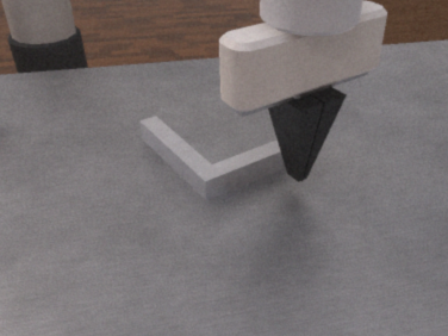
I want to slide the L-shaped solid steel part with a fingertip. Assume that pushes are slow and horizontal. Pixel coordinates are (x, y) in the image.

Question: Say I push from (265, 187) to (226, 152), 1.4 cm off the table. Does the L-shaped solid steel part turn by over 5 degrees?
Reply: Yes
